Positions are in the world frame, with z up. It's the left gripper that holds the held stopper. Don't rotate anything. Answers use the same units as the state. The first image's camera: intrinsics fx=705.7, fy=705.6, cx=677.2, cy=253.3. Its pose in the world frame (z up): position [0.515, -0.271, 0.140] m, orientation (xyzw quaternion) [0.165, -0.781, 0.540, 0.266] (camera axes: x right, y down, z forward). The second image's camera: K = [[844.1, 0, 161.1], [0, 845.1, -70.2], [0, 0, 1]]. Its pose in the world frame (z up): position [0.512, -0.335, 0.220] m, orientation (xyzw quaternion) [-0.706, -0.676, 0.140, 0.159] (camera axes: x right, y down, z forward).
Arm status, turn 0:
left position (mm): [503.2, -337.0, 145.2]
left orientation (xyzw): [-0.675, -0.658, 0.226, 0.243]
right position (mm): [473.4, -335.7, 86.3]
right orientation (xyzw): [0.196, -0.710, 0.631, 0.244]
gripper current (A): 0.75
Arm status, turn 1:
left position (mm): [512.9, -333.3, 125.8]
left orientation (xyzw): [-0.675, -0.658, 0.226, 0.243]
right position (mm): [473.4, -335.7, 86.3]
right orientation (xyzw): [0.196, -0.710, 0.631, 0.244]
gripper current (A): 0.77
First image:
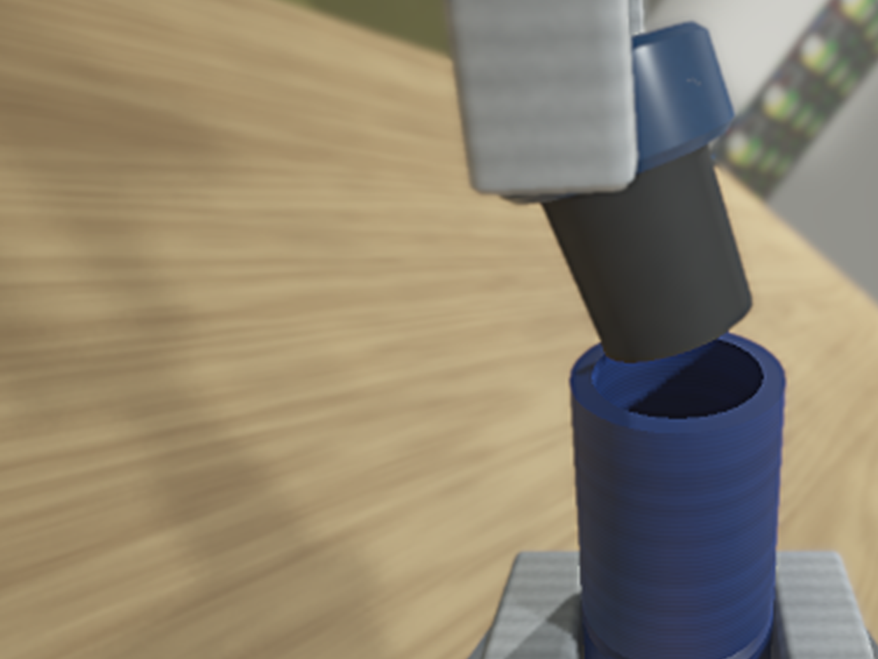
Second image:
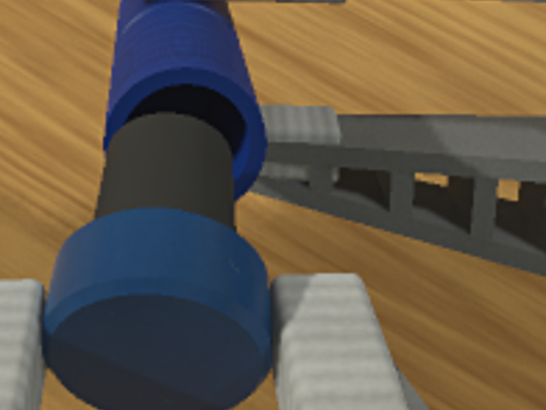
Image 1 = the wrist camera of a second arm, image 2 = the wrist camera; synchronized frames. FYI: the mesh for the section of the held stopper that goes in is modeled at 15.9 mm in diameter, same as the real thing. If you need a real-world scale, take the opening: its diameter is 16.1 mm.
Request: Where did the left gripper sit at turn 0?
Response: [503.2, -337.0, 145.2]
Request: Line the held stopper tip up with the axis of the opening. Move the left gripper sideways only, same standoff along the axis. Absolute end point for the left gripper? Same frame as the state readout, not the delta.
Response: [513.0, -331.3, 125.8]
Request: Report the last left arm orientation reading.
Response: [-0.675, -0.658, 0.226, 0.243]
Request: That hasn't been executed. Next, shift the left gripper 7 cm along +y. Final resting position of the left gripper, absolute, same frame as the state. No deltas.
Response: [512.9, -263.3, 125.8]
